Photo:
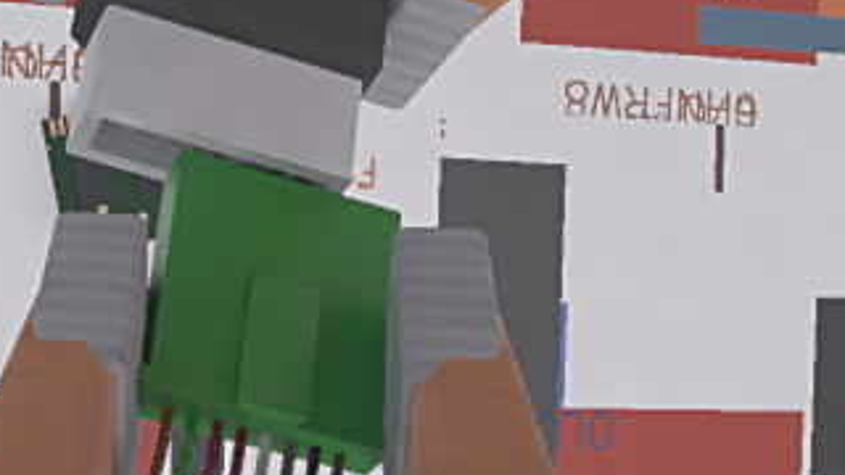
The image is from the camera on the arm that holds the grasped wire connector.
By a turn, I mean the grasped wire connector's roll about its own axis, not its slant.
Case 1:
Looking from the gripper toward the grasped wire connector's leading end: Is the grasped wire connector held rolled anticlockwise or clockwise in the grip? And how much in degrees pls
Clockwise, 19°
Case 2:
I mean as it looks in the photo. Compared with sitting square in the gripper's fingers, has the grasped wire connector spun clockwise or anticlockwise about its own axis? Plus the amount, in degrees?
Clockwise, 19°
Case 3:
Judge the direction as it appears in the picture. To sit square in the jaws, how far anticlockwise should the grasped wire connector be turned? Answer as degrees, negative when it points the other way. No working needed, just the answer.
19
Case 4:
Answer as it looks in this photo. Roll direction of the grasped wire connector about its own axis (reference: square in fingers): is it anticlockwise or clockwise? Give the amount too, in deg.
Clockwise, 19°
